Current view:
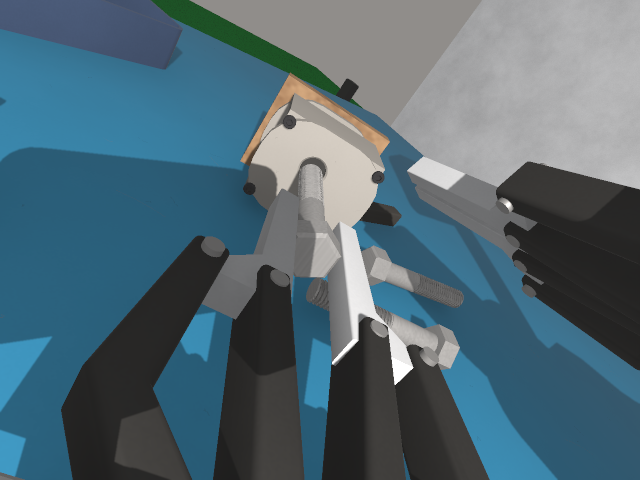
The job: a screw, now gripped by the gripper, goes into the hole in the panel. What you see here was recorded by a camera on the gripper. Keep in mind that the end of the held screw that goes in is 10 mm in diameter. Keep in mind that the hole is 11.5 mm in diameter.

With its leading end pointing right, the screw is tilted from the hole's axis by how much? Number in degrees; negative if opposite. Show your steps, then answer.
Leading end at (310, 174)
50 mm back along its center line: (310, 233)
If it were straight, that would be at (308, 231)
The difference has a component of 2.4 px right
At about 3.12 px/mm, that's 2.4 / 3.12 = 0.8 mm
Its tail end leans asin(0.8 / 50) = 1° that way, so its leading end points left
=> -1
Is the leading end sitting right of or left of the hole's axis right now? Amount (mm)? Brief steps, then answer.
Leading end at (310, 174), hole at (312, 171)
Gap along the axis ≈ 3.8 mm
Pushed straight in, it lands at (310, 171)
Its miss has a component of 1.8 px left
Scale that way ≈ 2.31 px/mm
Offset = 1.8 / 2.31 = 0.8 mm
=> Left, 0.8 mm
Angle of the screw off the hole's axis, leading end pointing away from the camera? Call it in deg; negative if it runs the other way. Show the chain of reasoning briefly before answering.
Leading end at (310, 174)
50 mm back along its center line: (310, 233)
If it were straight, that would be at (308, 231)
The difference has a component of 1.3 px away from the camera
At about 2.72 px/mm, that's 1.3 / 2.72 = 0.5 mm
Its tail end leans asin(0.5 / 50) = 1° that way, so its leading end points towards the camera
=> -1
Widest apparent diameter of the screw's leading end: 22 px
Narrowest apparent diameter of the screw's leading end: 21 px
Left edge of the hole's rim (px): (299, 170)
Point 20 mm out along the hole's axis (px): (312, 189)
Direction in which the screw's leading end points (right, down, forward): [-0.01, -0.50, 0.86]
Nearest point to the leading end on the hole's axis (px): (312, 174)
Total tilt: 1 degree
